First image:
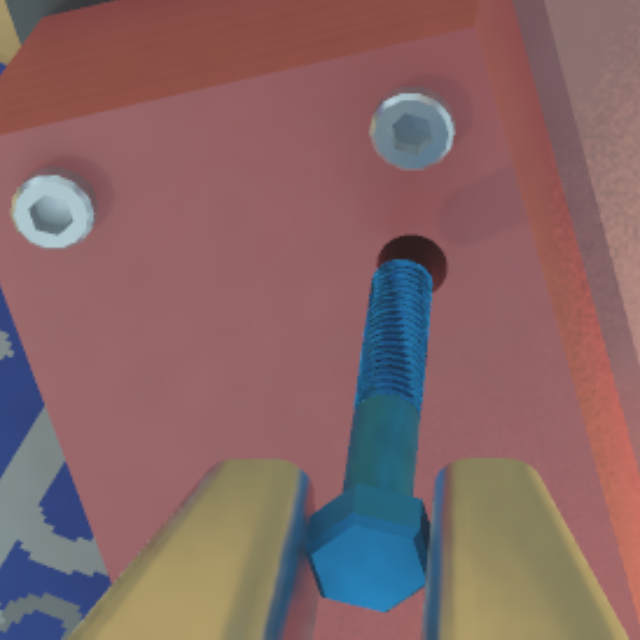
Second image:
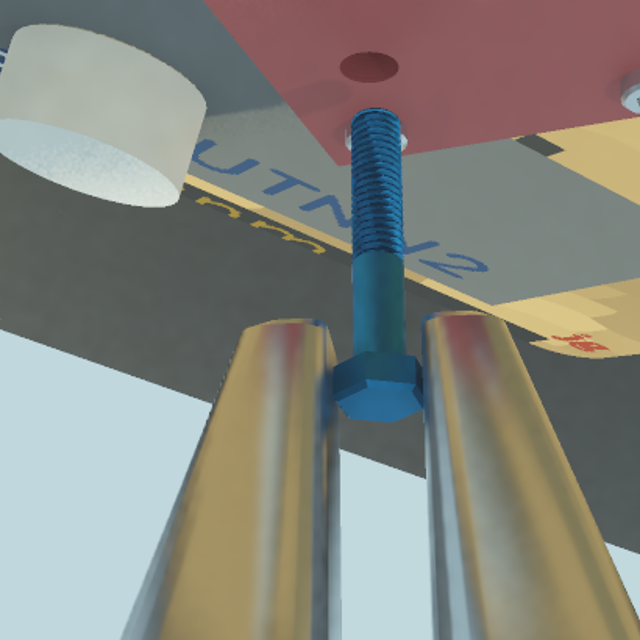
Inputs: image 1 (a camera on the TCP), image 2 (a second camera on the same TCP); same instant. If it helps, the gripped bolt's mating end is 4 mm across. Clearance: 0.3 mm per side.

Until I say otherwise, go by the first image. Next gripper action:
Swing the gripped bolt's back end 8.8° closer to the camera, pivoting on its tip. Shift the gripped bolt 1 mm farther from the camera. Then slide it straight in.
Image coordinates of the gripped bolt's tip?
(402, 282)
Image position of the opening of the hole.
(412, 266)
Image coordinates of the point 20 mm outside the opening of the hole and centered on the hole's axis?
(385, 433)
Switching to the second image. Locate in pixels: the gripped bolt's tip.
(375, 122)
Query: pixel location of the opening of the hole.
(369, 67)
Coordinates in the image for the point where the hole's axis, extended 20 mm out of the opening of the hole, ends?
(377, 306)
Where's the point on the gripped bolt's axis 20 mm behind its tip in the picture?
(379, 347)
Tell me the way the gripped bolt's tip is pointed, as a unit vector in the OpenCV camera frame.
[-0.05, -0.92, 0.39]
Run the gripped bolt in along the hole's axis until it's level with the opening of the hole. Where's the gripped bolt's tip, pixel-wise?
(374, 74)
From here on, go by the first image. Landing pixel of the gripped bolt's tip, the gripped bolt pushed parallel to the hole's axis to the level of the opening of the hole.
(407, 252)
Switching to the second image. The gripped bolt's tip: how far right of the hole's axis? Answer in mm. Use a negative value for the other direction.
0
